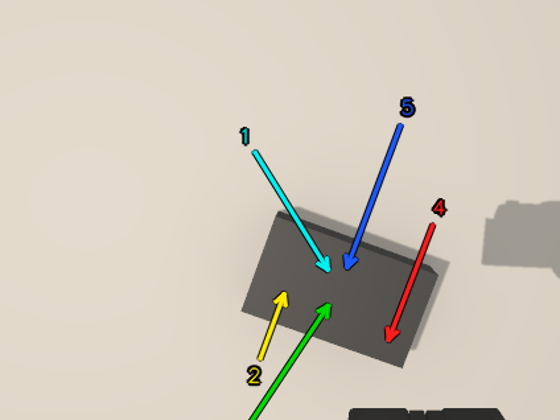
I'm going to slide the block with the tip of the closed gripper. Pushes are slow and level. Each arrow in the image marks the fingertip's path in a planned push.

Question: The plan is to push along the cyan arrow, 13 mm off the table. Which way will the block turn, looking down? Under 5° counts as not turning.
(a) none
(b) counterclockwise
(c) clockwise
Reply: b
